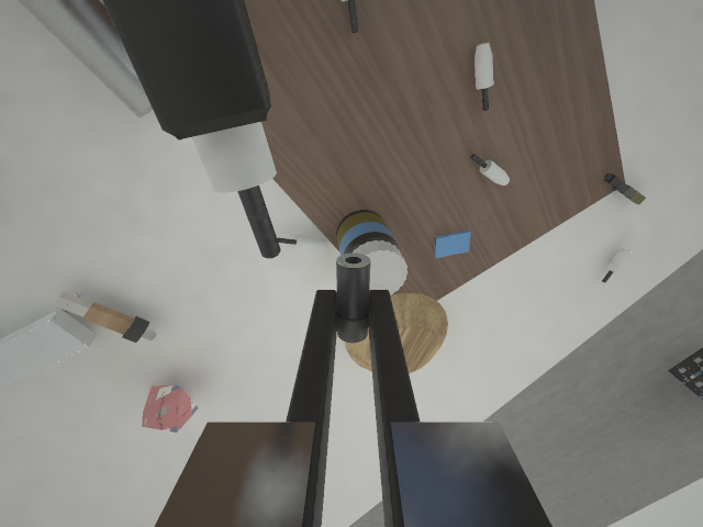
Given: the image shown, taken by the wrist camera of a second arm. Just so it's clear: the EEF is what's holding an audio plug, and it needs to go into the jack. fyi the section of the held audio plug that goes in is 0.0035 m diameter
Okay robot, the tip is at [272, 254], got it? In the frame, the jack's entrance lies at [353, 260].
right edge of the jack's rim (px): [361, 259]
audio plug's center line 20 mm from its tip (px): [231, 140]
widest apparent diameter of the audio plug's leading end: 14 px
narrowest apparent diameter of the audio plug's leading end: 6 px
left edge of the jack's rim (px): [345, 260]
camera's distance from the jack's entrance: 8.4 cm
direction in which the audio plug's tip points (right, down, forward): [0.17, 0.83, 0.54]
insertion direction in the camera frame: [-0.01, 0.90, 0.44]
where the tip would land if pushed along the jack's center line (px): [278, 309]
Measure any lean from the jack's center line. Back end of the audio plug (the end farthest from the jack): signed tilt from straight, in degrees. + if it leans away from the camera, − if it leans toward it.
-5.6°
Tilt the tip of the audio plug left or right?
Left
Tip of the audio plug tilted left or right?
Right
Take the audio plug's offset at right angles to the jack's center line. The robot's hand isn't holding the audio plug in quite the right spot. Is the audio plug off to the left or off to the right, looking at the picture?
It's off to the left.
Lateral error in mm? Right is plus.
-17.1 mm
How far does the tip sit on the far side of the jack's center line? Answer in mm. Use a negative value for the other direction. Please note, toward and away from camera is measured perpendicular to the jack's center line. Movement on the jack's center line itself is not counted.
-20.7
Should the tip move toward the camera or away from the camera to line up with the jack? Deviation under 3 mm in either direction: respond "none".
away
